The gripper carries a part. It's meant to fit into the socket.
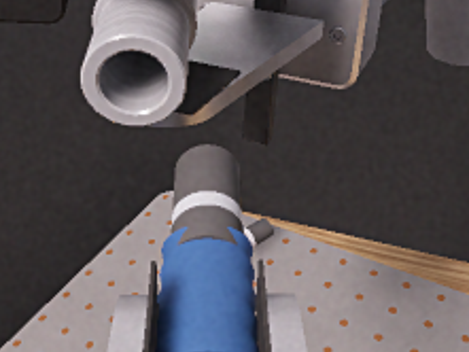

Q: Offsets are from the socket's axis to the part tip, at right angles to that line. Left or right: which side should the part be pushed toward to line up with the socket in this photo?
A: left
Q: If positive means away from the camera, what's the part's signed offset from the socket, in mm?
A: +17.7 mm
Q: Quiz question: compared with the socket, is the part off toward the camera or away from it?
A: Away from it
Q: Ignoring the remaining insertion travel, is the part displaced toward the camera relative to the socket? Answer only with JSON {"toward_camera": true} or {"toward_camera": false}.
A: {"toward_camera": false}
